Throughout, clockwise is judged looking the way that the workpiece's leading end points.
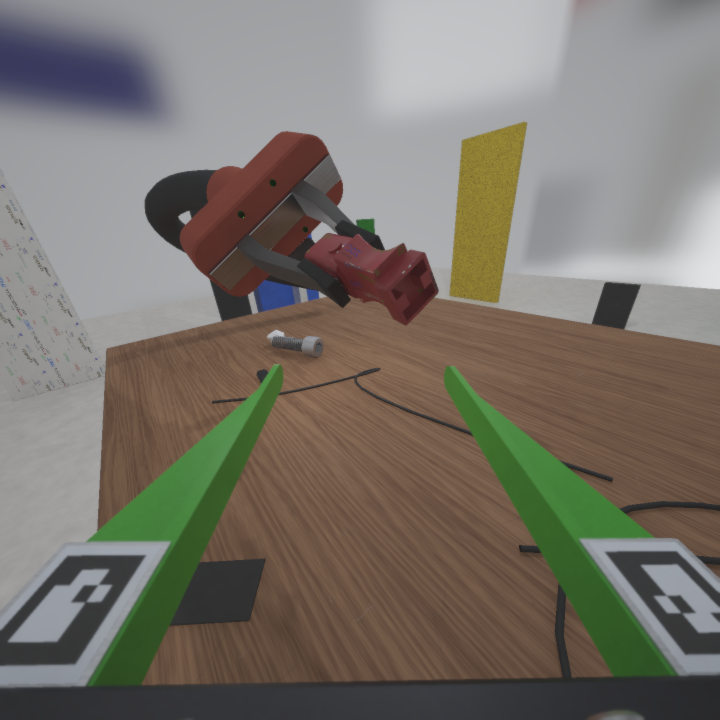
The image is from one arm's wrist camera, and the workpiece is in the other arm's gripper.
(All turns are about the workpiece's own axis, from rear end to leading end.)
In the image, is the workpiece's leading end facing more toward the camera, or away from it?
toward
